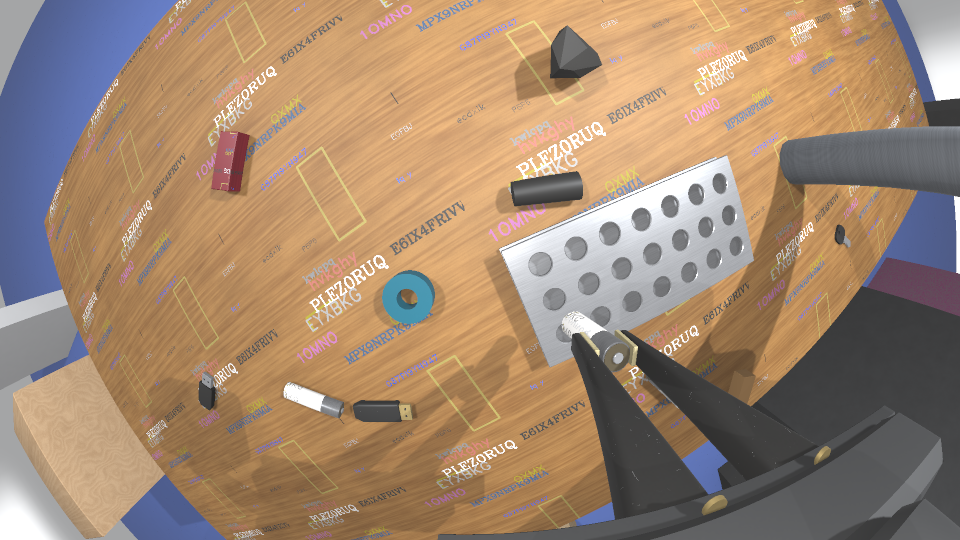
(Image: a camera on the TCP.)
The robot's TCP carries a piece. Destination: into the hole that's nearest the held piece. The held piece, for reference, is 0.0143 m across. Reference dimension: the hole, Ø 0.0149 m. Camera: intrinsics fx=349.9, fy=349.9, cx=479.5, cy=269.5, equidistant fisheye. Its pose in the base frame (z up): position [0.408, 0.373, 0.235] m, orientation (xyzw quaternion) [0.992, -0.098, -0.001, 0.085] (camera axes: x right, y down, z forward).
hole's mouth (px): [554, 299]
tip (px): [573, 323]
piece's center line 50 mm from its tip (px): [617, 357]
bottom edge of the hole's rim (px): [554, 310]
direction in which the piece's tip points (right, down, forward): [-0.14, -0.16, 0.98]
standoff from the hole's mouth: 38 mm
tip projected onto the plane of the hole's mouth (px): [557, 305]
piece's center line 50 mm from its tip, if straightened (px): [603, 360]
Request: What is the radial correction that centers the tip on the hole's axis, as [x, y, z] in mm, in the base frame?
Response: [-1.4, 4.2, 0.0]
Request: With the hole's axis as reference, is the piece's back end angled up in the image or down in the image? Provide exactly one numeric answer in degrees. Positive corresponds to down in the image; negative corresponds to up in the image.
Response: -1
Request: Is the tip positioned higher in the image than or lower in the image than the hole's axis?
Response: lower
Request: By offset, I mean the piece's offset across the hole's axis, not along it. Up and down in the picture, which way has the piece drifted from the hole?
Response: Down
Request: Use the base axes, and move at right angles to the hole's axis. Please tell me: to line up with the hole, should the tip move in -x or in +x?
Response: -x
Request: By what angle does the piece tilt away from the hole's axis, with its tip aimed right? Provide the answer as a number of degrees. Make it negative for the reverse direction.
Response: -7
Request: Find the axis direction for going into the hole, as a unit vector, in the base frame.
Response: [0.00, 0.00, -1.00]
